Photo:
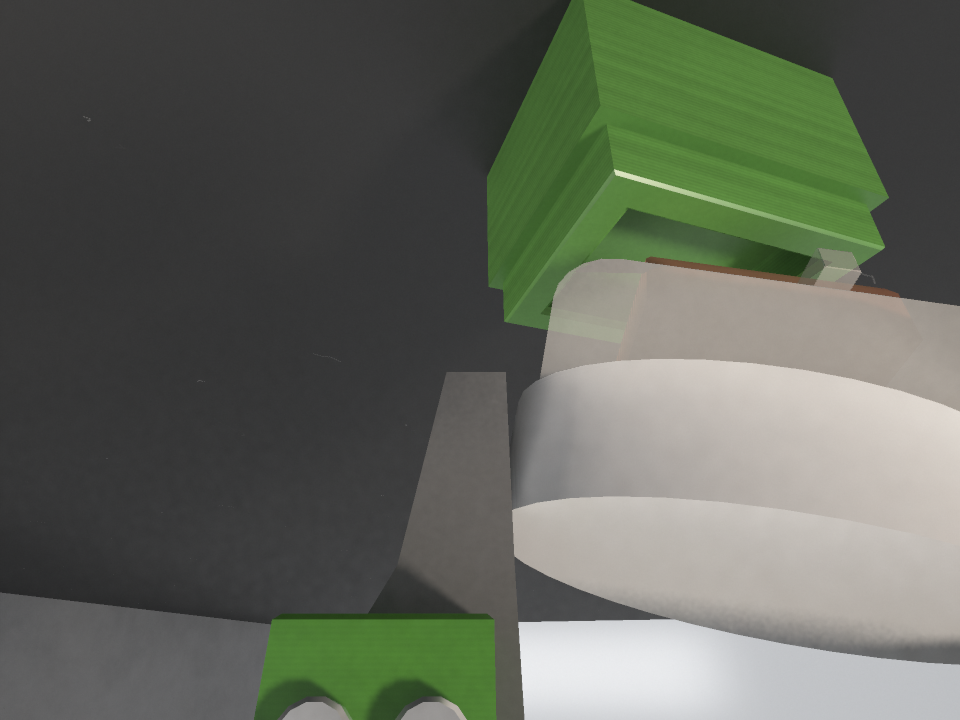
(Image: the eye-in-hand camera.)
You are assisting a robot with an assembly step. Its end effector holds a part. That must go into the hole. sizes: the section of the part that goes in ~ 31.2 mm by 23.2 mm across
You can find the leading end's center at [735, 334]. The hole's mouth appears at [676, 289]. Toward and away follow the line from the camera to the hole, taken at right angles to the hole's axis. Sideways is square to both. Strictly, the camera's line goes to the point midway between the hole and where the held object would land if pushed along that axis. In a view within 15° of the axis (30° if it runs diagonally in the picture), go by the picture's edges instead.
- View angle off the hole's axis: 56.6°
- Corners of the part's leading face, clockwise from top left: [650, 256], [885, 288], [808, 401], [616, 370]
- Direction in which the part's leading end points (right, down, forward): [0.20, -0.68, 0.70]

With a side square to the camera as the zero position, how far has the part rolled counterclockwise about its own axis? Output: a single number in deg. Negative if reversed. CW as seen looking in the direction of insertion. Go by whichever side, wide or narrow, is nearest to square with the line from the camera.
-26.3

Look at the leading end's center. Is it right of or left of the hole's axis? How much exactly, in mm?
Right, 6.5 mm

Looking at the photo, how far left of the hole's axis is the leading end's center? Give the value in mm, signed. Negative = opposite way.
-6.5
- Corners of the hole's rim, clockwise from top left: [629, 214], [821, 264], [710, 343], [548, 311]
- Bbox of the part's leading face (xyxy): [616, 256, 885, 401]

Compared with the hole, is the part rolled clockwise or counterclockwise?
Counterclockwise

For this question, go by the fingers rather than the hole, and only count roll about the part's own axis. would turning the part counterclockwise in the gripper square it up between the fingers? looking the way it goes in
yes

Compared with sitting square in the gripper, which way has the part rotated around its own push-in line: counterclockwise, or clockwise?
It has rotated clockwise, by 1.8 degrees.
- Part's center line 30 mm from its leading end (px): [769, 515]

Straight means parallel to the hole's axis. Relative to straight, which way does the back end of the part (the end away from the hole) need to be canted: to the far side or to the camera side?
Far side

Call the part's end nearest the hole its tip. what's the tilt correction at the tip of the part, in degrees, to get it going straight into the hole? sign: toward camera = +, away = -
+20.1°
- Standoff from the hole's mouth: 8.5 mm
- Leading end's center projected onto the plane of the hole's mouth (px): [722, 286]

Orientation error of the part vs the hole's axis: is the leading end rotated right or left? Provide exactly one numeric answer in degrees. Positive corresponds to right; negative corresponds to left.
3.1

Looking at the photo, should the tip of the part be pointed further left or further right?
It should be pointed further left.
